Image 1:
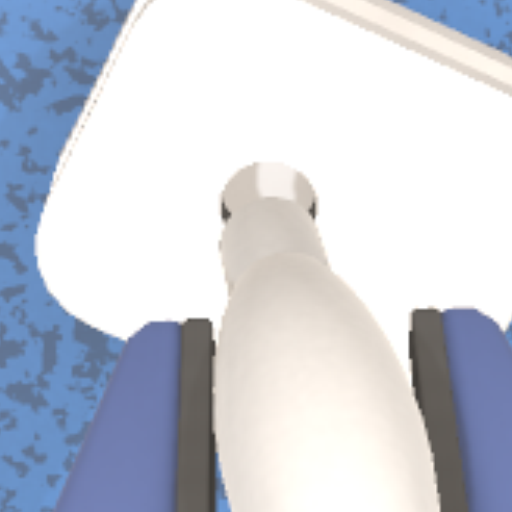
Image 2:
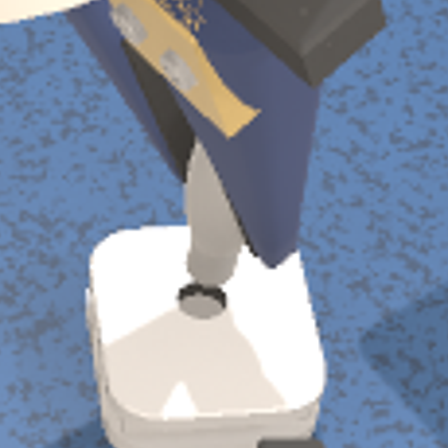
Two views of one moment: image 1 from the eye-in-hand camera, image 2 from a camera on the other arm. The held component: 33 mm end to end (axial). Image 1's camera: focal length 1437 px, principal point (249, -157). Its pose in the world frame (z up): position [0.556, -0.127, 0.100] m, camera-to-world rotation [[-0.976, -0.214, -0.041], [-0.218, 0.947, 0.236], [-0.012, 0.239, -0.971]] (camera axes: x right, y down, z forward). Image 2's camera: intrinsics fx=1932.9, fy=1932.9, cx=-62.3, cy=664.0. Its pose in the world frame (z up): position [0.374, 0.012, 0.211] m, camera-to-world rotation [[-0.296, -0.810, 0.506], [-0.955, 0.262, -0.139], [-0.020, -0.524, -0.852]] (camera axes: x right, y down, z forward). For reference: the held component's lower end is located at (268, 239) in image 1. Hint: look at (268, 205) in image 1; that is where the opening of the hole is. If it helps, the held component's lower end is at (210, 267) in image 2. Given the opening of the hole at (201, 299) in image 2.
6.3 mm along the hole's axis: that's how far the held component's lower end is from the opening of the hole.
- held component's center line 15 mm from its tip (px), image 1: (303, 374)
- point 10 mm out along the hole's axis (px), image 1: (268, 277)
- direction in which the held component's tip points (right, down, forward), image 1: [-0.13, -0.28, 0.95]
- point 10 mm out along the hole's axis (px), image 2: (208, 250)
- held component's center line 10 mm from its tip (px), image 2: (220, 224)
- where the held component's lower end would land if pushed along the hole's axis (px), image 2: (206, 297)
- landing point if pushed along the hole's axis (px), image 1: (268, 196)

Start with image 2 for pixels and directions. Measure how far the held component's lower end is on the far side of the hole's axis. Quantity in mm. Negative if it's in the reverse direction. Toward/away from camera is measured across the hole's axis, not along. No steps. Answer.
0.5

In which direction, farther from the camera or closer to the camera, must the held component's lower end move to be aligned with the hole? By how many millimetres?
0.5 mm closer

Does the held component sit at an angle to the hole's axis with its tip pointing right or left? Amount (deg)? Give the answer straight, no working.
3° left

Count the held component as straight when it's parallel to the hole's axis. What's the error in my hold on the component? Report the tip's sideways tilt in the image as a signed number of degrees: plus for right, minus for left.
-3°

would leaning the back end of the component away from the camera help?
yes

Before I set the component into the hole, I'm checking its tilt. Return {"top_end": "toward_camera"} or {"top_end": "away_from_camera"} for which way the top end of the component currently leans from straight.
{"top_end": "toward_camera"}

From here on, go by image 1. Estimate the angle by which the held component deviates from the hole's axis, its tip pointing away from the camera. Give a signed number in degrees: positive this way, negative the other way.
-3
